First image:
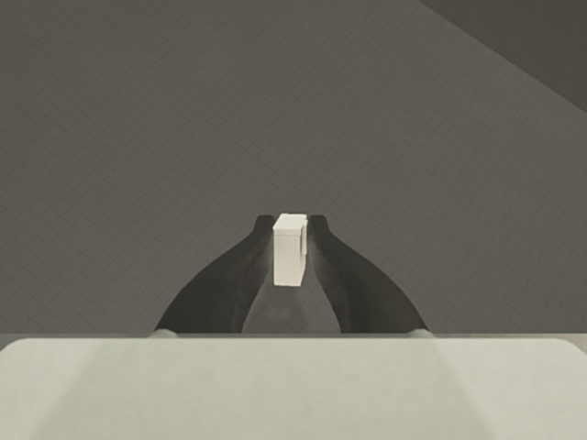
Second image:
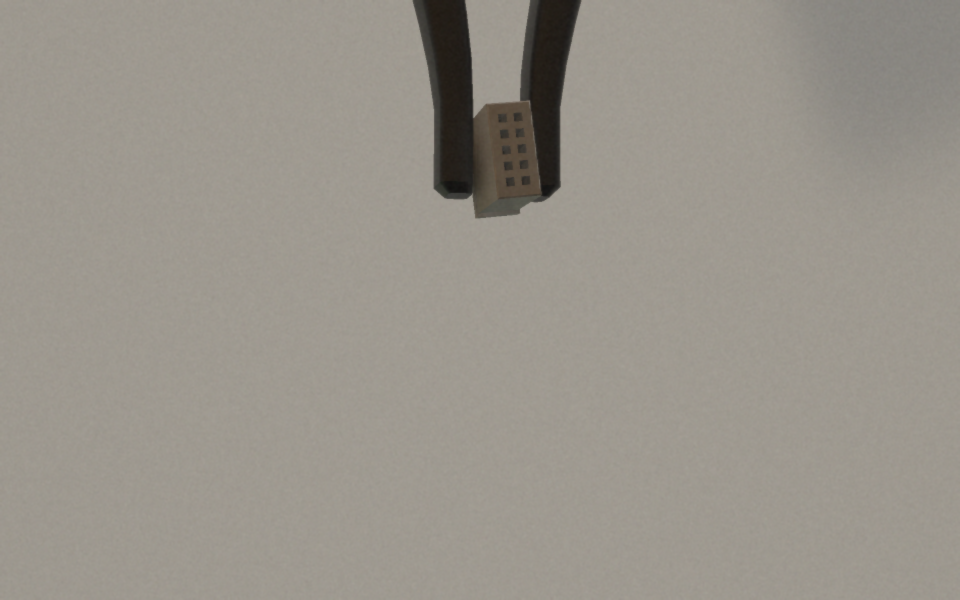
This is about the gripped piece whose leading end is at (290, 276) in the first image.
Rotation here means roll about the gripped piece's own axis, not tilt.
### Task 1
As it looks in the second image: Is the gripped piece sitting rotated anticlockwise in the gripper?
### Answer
Yes

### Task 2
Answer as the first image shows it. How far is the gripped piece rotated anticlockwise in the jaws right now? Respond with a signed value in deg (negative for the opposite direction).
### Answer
-7.2

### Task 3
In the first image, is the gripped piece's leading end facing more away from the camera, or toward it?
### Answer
Away

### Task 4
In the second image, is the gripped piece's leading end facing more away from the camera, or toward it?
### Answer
Toward

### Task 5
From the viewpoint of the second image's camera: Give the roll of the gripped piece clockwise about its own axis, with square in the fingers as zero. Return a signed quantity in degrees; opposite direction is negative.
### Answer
-7.2

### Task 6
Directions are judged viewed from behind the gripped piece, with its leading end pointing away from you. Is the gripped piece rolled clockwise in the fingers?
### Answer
Yes
